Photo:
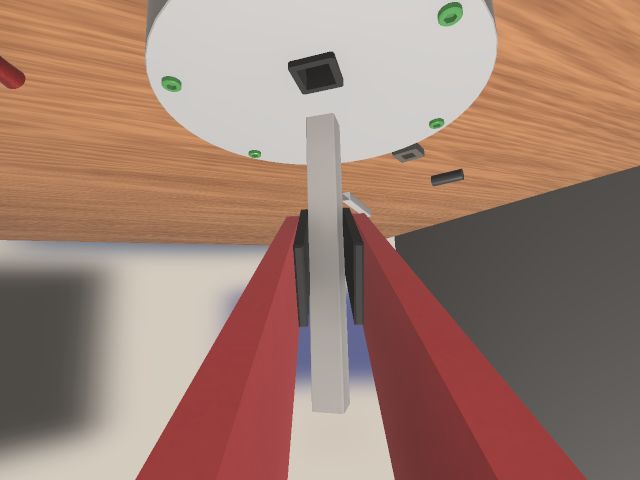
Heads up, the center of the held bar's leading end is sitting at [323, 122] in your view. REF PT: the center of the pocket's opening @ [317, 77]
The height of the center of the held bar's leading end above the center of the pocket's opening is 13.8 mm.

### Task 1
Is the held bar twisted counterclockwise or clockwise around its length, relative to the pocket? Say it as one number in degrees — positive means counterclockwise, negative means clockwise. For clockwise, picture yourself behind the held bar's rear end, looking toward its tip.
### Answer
0
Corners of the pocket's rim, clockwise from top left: [296, 71], [328, 63], [336, 83], [306, 90]
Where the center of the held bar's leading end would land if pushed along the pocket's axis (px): [321, 86]
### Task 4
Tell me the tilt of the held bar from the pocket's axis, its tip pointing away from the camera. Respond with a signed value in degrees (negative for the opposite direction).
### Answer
0
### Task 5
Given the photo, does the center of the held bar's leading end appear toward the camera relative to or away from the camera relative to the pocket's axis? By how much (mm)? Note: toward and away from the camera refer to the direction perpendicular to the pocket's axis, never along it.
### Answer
Away, 5.0 mm
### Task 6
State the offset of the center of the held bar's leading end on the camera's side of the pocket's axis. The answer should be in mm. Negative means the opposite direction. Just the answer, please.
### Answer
-5.0
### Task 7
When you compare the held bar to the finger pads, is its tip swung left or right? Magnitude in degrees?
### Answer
Right, 1°
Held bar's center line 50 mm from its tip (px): [327, 263]
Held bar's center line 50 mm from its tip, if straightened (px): [329, 263]
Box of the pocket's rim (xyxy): [296, 63, 336, 90]
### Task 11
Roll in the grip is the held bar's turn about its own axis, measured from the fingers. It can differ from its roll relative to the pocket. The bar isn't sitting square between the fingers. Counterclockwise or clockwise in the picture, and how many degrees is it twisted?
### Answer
Counterclockwise, 15°
